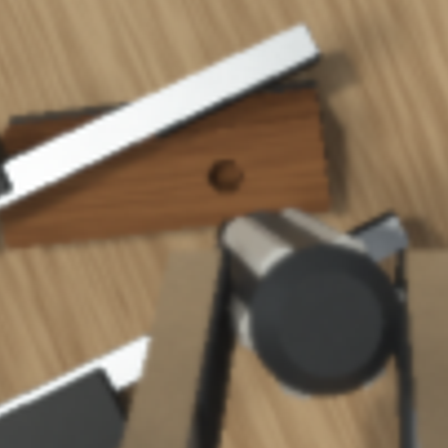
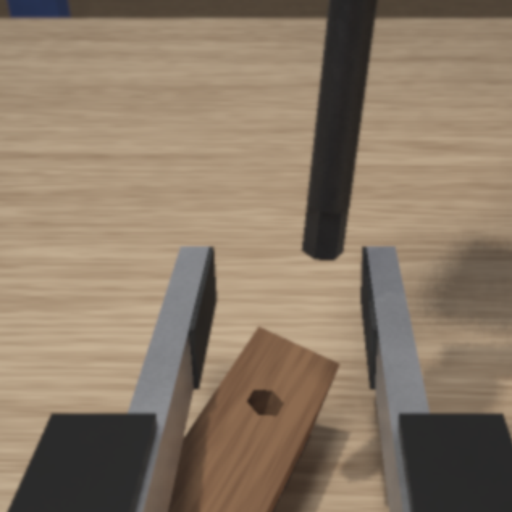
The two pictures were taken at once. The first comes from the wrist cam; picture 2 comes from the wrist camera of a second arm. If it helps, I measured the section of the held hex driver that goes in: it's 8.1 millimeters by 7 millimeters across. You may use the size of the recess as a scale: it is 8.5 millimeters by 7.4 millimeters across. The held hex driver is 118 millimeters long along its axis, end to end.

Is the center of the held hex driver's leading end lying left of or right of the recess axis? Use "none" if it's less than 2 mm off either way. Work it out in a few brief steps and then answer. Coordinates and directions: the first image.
Tip at (234, 236), recess at (225, 176)
Gap along the axis ≈ 39.8 mm
Pushed straight in, it lands at (239, 175)
Its miss has a component of 13.3 px right
Scale that way ≈ 4.61 px/mm
Offset = 13.3 / 4.61 = 2.9 mm
Answer: Right
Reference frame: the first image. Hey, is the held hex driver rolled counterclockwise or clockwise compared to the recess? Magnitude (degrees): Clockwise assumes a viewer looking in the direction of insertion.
Clockwise, 6°
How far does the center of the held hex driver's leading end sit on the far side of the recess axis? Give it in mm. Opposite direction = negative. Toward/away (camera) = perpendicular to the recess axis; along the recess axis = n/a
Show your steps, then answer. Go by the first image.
The first image: tip at (234, 236), recess at (225, 176)
The second image: tip at (322, 254), recess at (265, 402)
Let g be the gap along the axis, d the offset away from the first image's camera, and s the offset to the right in the first image
s ≈ 2.9 mm
In the first image it looks 11.3 mm out along the axis: 0.3 g + 0.95 d - 0.01 s = 11.3
In the second image it looks 30.1 mm out along the axis: 0.7 g - 0.24 d + 0.67 s = 30.1
Solving: g = 40.0 mm, d = -0.7 mm
Answer: -0.7
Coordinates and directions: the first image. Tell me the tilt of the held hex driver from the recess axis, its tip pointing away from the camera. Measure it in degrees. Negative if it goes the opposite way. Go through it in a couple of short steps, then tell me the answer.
Tip at (234, 236)
50 mm back along its center line: (264, 263)
If it were straight, that would be at (227, 338)
The difference has a component of 73.8 px towards the camera
At about 5.74 px/mm, that's 73.8 / 5.74 = 12.9 mm
Its rear end leans asin(12.9 / 50) = 15° that way, so its tip points away from the camera
Answer: 15
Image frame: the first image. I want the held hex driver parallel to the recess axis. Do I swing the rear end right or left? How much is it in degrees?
Left, 6°
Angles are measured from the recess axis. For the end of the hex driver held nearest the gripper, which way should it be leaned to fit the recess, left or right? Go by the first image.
left
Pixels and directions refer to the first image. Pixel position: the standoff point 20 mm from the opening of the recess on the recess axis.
(222, 205)
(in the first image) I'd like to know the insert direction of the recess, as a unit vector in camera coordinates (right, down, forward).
[-0.05, -0.38, 0.92]
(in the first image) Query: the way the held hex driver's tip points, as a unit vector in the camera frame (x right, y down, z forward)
[-0.17, -0.13, 0.98]
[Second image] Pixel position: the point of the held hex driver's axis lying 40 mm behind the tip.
(348, 40)
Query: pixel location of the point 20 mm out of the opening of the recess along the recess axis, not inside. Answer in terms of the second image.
(289, 336)
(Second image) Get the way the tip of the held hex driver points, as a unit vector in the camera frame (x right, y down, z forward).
[-0.11, 0.90, 0.43]
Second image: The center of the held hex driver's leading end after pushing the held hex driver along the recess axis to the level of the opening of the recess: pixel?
(270, 394)
